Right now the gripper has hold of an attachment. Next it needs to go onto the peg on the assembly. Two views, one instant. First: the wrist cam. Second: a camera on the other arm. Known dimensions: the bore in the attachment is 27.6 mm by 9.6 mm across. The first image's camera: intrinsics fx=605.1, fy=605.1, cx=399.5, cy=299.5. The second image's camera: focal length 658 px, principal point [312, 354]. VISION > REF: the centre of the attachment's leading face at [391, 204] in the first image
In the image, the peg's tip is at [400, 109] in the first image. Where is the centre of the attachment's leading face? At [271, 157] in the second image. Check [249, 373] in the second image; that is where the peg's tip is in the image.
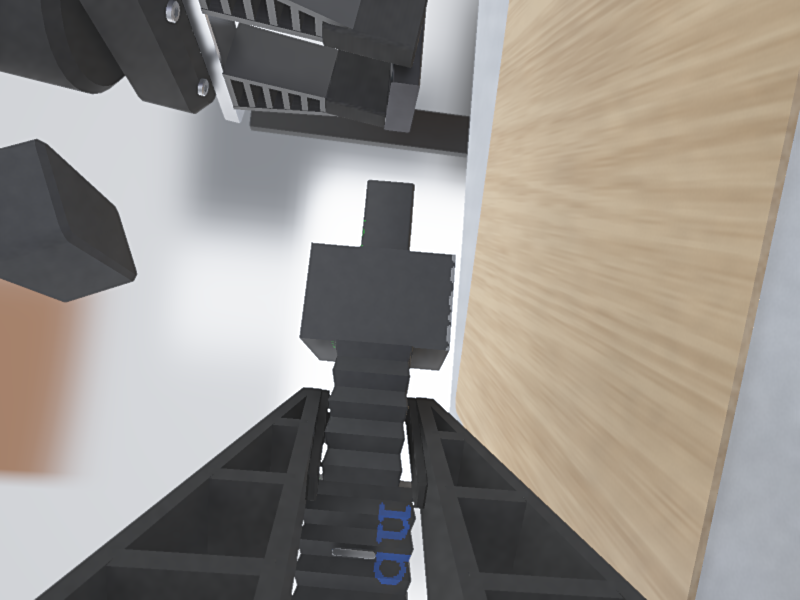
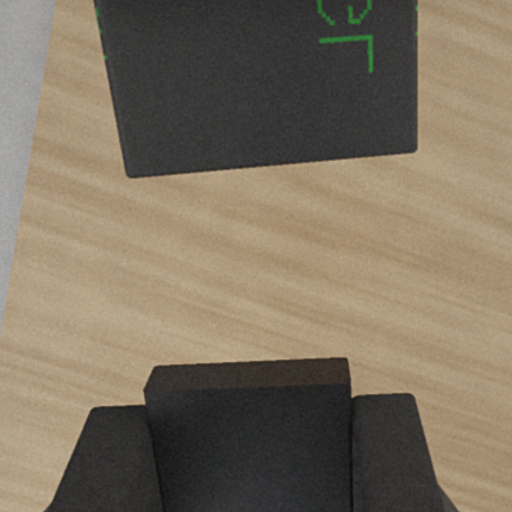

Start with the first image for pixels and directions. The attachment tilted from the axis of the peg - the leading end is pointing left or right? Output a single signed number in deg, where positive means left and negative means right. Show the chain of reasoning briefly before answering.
Leading end at [391, 204]
50 mm back along its center line: [374, 386]
If it were straight, that would be at [375, 386]
The difference has a component of 1.3 px left
At about 3.9 px/mm, that's 1.3 / 3.9 = 0.3 mm
Its tail end leans asin(0.3 / 50) = 0° that way
Answer: 0
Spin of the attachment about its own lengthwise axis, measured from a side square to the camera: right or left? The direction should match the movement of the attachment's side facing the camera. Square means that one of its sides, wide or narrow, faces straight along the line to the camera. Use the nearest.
Left
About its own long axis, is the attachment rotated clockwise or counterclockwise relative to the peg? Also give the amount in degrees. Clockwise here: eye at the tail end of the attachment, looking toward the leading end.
6° counterclockwise
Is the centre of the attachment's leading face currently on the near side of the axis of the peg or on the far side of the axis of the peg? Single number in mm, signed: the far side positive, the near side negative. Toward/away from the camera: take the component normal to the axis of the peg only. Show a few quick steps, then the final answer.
The first image: leading end at [391, 204], peg at [400, 109]
The second image: leading end at [271, 157], peg at [249, 373]
Let g be the gap along the axis, d the offset away from the first image's camera, and s the offset to the right in the first image
s ≈ -0.2 mm
In the first image it looks 25.2 mm out along the axis: 0.87 g + 0.5 d = 25.2
In the second image it looks 4.6 mm across the axis (right is positive): 1.0 d + 0.05 s = 4.6
Solving: g = 26.3 mm, d = 4.6 mm
Answer: 4.6
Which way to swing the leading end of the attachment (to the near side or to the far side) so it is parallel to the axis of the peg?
Near side
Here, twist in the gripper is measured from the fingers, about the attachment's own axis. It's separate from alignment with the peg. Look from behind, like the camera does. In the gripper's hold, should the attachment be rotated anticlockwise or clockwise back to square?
It should be rotated clockwise by 6 degrees.
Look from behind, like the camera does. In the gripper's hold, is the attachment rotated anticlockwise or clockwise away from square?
It's rotated anticlockwise by 6 degrees.
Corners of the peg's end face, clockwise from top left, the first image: [391, 81], [420, 85], [409, 132], [384, 129]
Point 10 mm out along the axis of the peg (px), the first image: [397, 142]
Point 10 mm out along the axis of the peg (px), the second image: [242, 299]
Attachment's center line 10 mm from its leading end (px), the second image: [262, 58]
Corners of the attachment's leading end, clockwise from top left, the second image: [139, 161], [393, 138], [420, 153], [125, 179]
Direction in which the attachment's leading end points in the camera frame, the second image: [0.07, 0.90, 0.43]
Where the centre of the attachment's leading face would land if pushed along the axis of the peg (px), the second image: [285, 371]
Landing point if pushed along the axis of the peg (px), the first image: [399, 117]
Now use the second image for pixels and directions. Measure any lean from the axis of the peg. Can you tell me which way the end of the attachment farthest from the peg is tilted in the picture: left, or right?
Left
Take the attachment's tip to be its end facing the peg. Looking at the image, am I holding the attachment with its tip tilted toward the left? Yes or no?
No
